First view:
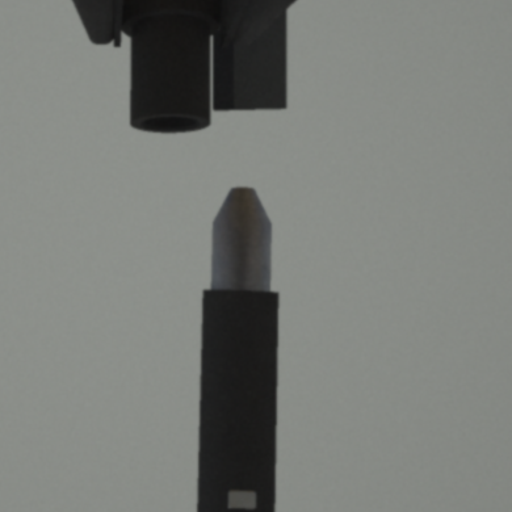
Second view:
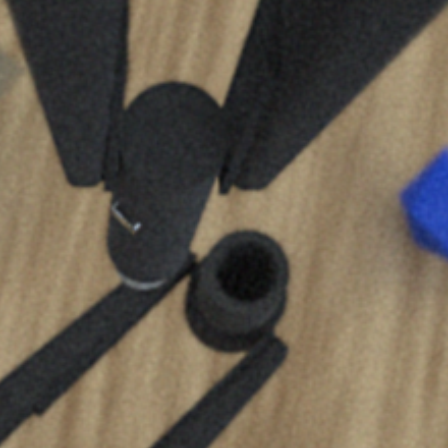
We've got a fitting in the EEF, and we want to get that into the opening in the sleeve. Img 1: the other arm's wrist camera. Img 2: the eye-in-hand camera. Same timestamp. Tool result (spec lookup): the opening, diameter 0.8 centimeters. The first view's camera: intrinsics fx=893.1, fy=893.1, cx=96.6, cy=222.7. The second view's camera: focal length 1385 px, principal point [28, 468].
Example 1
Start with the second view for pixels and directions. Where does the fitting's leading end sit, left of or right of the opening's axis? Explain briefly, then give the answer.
Tip at [141, 266], opening at [246, 272]
Gap along the axis ≈ 11.4 mm
Pushed straight in, it lands at [140, 284]
Its miss has a component of 106.1 px left
Scale that way ≈ 7.47 px/mm
Offset = 106.1 / 7.47 = 14.2 mm
=> Left

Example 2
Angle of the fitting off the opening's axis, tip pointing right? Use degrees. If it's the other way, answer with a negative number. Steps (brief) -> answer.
Tip at [141, 266]
50 mm back along its center line: [170, 149]
If it were straight, that would be at [150, 147]
The difference has a component of 19.6 px right
At about 11.06 px/mm, that's 19.6 / 11.06 = 1.8 mm
Its tail end leans asin(1.8 / 50) = 2° that way, so its tip points left
=> -2

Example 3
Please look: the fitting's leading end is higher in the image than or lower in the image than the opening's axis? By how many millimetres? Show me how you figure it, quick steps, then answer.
Tip at [141, 266], opening at [246, 272]
Gap along the axis ≈ 11.4 mm
Pushed straight in, it lands at [140, 284]
Its miss has a component of 11.2 px down in the image
Scale that way ≈ 7.33 px/mm
Offset = 11.2 / 7.33 = 1.5 mm
=> Lower, 1.5 mm
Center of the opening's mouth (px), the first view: [170, 124]
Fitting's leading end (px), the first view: [242, 188]
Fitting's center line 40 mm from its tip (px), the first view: [236, 500]
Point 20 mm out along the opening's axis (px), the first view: [170, 260]
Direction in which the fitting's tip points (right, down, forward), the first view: [0.04, -0.99, 0.10]
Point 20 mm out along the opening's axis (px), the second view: [261, 236]
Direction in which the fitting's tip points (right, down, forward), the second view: [0.03, 0.07, 1.00]
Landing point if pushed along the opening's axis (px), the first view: [241, 104]

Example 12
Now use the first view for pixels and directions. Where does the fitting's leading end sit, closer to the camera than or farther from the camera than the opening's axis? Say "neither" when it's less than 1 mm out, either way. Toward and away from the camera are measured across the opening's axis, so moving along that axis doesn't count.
Closer

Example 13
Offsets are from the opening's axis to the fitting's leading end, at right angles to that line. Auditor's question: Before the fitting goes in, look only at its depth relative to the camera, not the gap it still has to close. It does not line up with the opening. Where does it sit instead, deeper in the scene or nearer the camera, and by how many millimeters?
Nearer the camera, 10.3 mm
